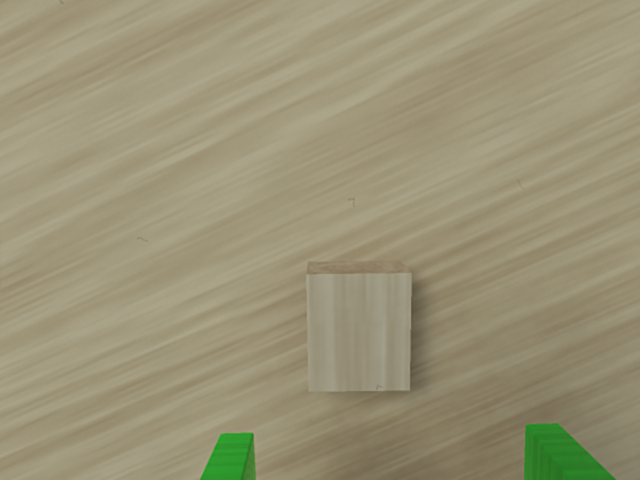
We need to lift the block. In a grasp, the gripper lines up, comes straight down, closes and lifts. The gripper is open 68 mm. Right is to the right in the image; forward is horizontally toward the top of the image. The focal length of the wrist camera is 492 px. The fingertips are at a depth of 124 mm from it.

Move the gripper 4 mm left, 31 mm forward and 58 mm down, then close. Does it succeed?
Yes.

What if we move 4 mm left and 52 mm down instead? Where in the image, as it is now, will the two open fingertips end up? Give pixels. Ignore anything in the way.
(263, 374) and (453, 368)

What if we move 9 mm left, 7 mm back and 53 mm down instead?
(248, 393) and (437, 387)

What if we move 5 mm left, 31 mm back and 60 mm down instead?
(263, 442) and (442, 437)

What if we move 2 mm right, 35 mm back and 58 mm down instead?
(280, 455) and (460, 450)

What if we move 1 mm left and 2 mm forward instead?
(249, 452) and (519, 444)

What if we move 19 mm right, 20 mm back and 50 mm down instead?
(327, 429) and (517, 423)

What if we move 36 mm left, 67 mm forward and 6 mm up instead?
(82, 196) and (392, 187)
